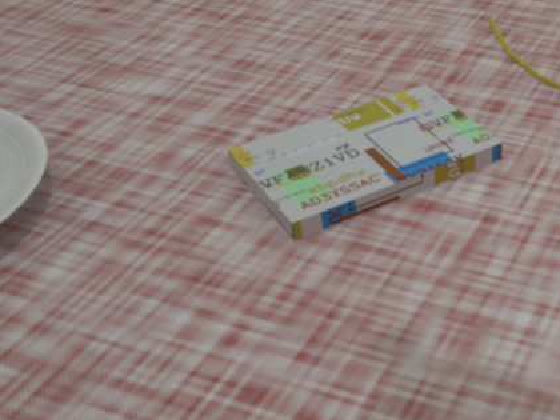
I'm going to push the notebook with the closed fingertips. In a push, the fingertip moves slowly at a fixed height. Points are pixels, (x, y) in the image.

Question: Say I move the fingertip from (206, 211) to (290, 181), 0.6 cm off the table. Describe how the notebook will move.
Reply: It slides along with almost no turn.
